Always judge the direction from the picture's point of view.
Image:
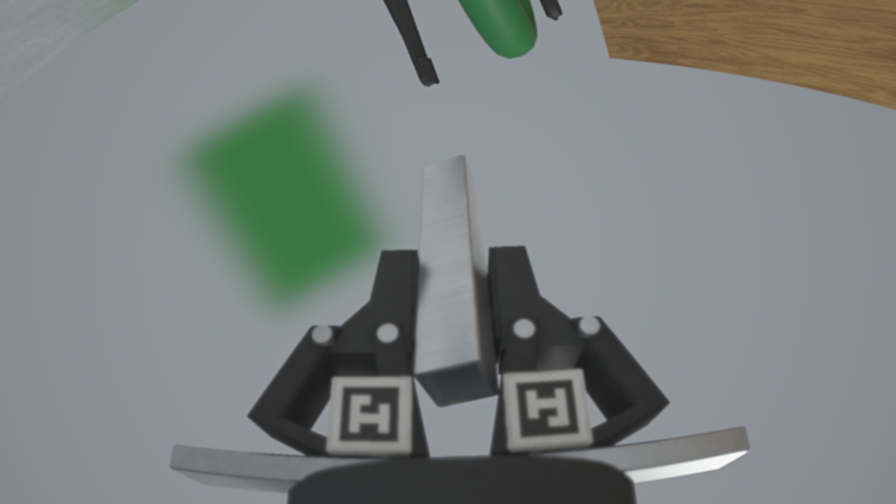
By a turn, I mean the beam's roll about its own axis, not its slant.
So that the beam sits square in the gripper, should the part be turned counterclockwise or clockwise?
Clockwise
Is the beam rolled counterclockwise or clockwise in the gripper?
Counterclockwise
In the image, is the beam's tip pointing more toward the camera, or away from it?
Away
